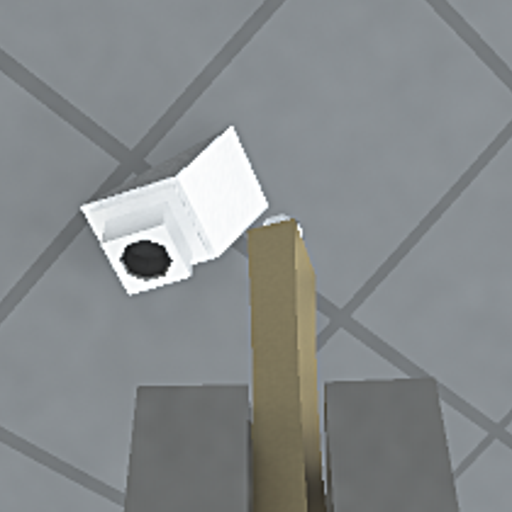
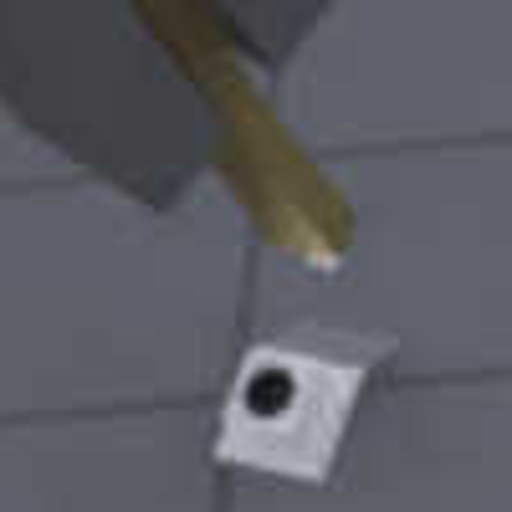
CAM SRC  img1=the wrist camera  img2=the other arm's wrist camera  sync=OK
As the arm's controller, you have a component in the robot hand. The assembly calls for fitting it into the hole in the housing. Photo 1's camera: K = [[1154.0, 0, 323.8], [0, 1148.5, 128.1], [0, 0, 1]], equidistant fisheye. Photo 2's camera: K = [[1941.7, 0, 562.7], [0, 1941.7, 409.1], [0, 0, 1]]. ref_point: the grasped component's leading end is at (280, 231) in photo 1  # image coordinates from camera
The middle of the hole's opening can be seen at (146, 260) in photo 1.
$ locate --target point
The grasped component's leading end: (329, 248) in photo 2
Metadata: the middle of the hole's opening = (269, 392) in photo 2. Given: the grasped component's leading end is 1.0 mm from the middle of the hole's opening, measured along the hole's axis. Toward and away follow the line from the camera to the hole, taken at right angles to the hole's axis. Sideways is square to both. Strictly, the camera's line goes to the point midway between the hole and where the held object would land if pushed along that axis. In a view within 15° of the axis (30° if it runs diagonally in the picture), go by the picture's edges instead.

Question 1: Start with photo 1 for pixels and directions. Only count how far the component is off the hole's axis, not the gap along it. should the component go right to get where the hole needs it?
no

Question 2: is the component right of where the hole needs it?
yes

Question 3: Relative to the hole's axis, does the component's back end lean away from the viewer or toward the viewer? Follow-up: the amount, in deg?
0°

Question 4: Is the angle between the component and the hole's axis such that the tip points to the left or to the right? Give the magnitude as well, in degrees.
0°

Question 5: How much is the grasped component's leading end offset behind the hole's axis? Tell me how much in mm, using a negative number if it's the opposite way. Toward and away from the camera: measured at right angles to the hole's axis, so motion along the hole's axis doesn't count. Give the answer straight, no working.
-7.5

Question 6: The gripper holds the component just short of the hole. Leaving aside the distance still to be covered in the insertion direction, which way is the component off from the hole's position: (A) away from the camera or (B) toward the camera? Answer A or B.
B
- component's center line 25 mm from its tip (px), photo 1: (284, 345)
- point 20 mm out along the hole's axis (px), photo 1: (134, 349)
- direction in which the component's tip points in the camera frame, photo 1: [-0.05, -0.50, 0.86]
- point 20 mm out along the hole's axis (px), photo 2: (207, 329)
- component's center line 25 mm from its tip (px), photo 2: (257, 156)
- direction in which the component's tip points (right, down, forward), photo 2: [0.24, 0.37, 0.90]
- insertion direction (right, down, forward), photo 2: [0.24, 0.37, 0.90]
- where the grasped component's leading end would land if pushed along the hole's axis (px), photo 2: (331, 252)
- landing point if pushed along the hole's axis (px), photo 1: (280, 227)

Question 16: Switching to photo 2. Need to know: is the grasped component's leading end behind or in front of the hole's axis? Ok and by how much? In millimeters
10.2 mm behind
